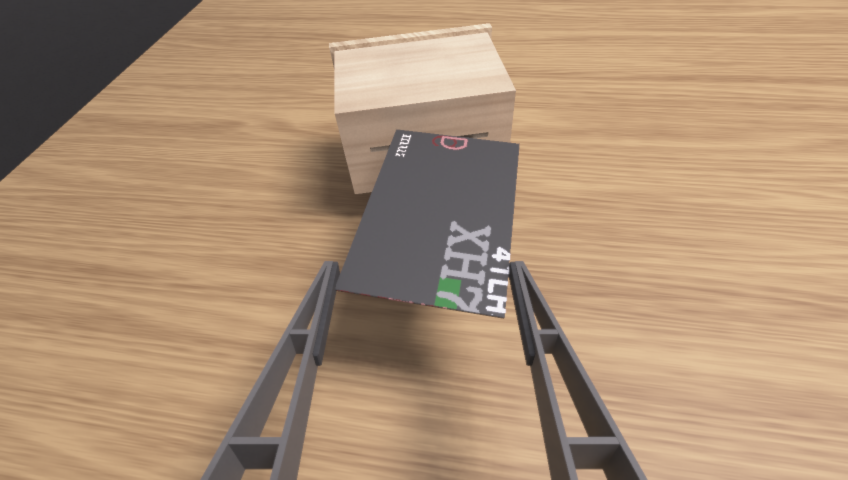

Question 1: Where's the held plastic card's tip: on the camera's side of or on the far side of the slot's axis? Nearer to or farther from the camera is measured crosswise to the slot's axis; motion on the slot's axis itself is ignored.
Camera's side
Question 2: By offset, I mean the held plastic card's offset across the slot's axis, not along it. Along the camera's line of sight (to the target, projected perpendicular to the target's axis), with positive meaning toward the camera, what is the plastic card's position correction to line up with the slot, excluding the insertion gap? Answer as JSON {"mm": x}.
{"mm": -8.1}
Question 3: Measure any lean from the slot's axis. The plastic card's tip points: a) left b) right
b
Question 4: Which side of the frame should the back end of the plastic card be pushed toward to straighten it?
Right
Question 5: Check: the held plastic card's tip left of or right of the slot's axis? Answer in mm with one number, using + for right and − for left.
12.4
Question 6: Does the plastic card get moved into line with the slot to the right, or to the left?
left
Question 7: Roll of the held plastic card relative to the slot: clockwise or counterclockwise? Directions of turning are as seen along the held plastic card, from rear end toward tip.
Clockwise
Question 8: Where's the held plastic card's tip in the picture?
[456, 136]
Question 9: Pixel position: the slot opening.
[429, 142]
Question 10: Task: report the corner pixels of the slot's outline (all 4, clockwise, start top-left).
[369, 147], [488, 132], [488, 136], [370, 152]
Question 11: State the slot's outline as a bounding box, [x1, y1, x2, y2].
[369, 132, 488, 152]
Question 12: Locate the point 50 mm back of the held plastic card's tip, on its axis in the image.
[437, 220]
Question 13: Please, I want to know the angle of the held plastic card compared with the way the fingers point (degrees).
14 degrees
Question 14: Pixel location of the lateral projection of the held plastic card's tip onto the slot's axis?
[433, 158]
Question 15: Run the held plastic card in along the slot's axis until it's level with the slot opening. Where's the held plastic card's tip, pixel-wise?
[452, 120]
